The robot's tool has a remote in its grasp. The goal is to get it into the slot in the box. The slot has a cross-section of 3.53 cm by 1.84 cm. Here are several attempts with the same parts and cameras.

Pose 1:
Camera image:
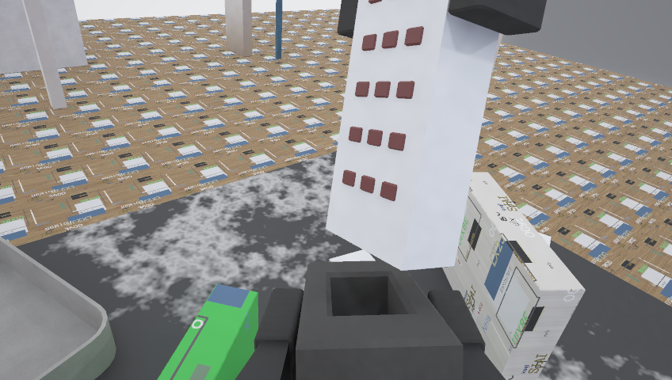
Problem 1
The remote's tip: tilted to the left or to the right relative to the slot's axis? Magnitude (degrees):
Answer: Left, 9.4 degrees

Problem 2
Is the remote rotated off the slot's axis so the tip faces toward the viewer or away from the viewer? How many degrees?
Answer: Away, 3.7 degrees

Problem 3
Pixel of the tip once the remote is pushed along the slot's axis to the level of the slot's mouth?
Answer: [385, 289]

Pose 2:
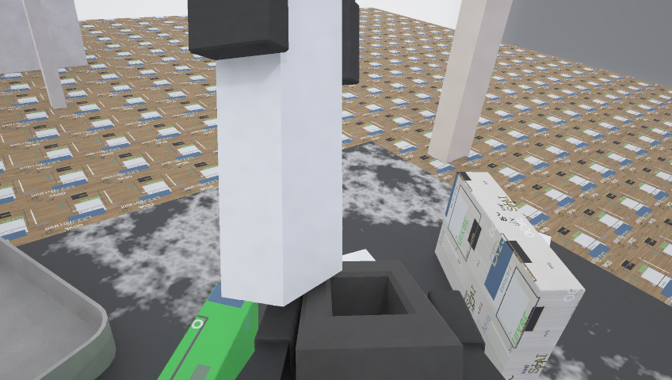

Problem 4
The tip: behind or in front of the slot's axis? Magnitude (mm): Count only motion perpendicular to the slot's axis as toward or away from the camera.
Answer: In front, 0.5 mm

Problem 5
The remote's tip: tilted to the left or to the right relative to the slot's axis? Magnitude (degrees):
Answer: Left, 0.7 degrees

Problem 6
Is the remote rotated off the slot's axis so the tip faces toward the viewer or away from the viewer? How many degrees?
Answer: 0.0 degrees

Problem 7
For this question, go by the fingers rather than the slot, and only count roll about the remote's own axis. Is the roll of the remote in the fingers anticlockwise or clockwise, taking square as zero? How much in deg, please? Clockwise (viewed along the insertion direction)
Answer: Clockwise, 0.5 degrees

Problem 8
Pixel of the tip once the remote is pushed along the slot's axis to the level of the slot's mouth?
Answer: [288, 292]

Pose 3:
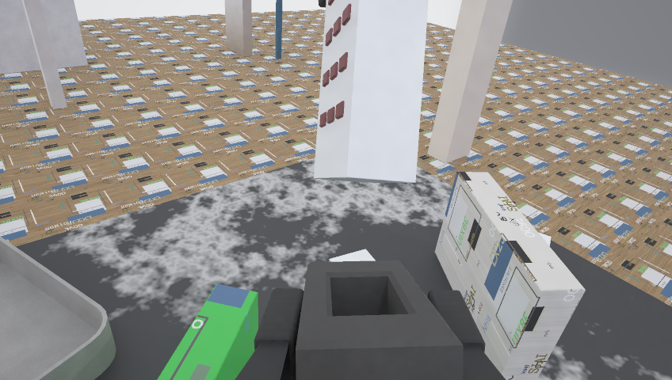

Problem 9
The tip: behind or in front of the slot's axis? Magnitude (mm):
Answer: Behind, 2.0 mm

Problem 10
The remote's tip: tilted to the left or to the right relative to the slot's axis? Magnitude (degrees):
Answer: Left, 4.7 degrees

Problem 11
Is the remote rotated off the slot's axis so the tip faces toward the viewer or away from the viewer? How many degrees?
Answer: Toward, 4.6 degrees

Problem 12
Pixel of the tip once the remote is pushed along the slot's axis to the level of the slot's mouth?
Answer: [359, 287]

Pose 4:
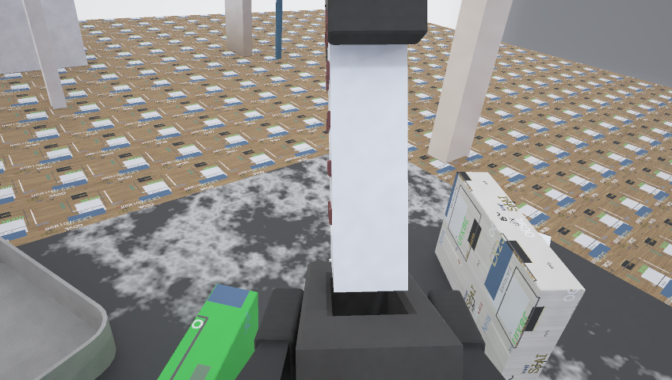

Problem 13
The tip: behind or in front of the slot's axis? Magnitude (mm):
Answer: 0.0 mm

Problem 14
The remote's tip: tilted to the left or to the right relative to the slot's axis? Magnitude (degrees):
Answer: 0.0 degrees

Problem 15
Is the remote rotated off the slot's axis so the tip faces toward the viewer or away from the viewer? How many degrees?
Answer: 0.0 degrees

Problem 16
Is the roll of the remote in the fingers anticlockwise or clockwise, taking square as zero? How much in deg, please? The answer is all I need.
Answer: 0.0 degrees

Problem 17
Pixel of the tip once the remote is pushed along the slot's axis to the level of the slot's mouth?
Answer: [364, 289]

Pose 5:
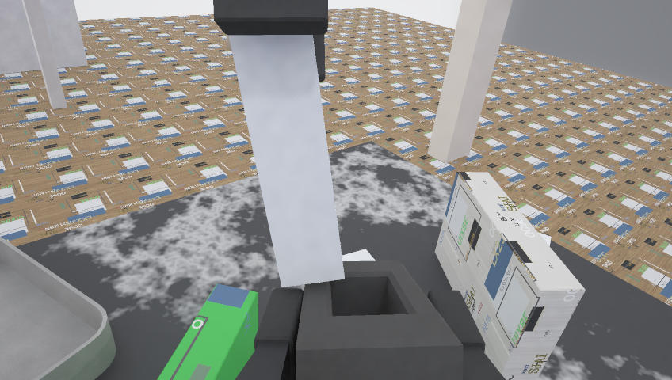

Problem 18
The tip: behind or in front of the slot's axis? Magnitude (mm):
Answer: Behind, 16.0 mm

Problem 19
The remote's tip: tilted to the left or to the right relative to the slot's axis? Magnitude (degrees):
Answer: Right, 5.9 degrees

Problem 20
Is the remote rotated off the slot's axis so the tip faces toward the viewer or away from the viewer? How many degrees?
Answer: Away, 20.6 degrees

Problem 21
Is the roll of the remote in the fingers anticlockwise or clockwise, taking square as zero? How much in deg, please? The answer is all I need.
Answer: Clockwise, 1.2 degrees

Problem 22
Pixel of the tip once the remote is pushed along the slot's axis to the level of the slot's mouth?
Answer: [313, 274]

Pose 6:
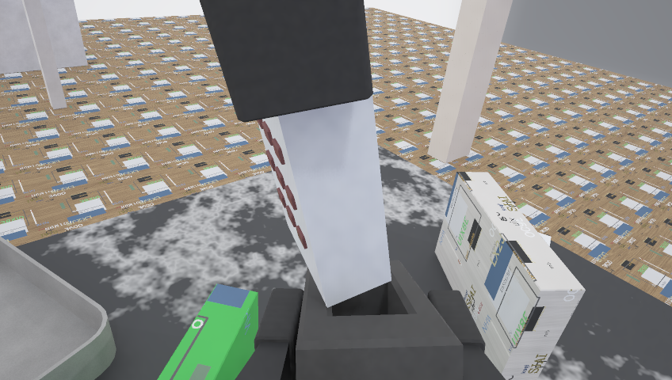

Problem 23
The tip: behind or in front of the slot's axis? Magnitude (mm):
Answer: Behind, 1.7 mm

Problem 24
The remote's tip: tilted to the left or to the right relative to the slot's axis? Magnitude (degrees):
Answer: Right, 6.8 degrees

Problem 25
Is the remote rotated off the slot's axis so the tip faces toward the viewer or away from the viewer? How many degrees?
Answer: Away, 33.3 degrees

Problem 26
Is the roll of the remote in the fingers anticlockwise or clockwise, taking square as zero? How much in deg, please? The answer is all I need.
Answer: Anticlockwise, 14.9 degrees

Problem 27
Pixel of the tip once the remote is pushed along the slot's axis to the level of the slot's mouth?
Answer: [335, 288]
